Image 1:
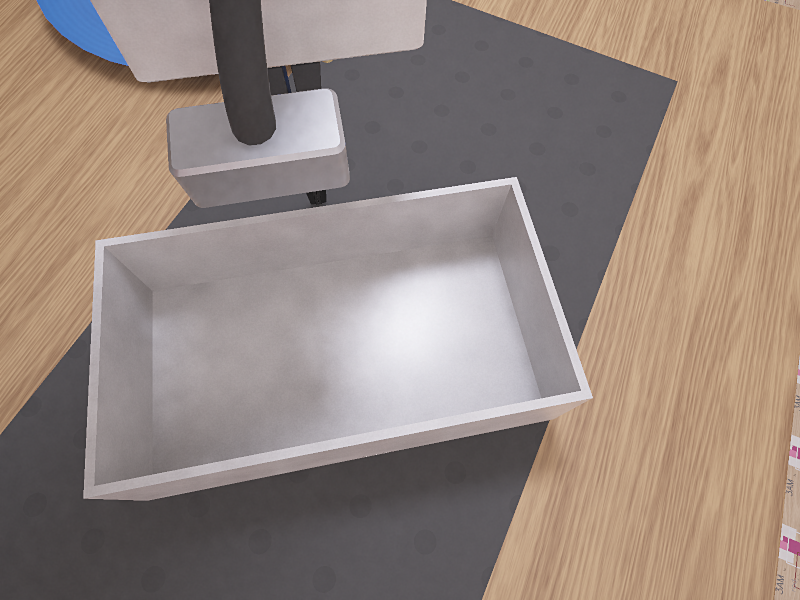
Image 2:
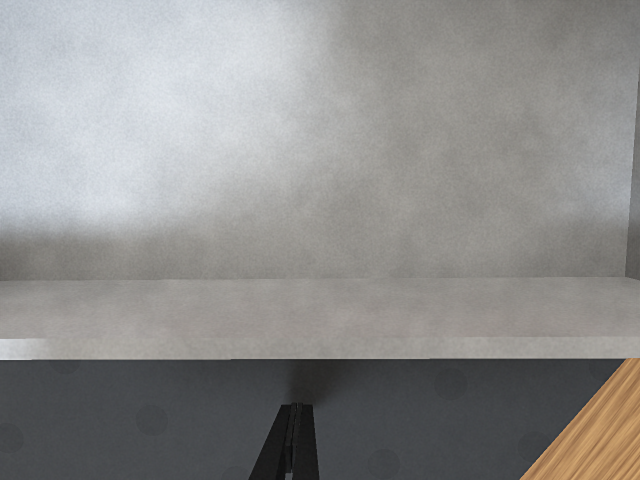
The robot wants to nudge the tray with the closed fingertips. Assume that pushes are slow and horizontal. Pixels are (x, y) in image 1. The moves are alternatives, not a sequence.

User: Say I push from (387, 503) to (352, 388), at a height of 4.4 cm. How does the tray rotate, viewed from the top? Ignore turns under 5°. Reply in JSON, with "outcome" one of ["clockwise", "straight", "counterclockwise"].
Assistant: {"outcome": "straight"}

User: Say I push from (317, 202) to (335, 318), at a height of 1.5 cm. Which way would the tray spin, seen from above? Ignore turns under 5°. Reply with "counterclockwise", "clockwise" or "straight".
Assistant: straight

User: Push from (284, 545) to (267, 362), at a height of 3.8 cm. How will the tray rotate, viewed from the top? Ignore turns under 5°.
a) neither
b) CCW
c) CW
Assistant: c

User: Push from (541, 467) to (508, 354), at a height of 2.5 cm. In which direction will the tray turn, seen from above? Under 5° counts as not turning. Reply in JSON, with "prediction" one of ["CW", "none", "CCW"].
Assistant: {"prediction": "CCW"}

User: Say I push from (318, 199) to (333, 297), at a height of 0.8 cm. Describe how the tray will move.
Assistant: It slides along with almost no turn.

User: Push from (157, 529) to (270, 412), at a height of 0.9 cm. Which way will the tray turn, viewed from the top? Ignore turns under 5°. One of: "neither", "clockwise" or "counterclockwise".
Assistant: clockwise
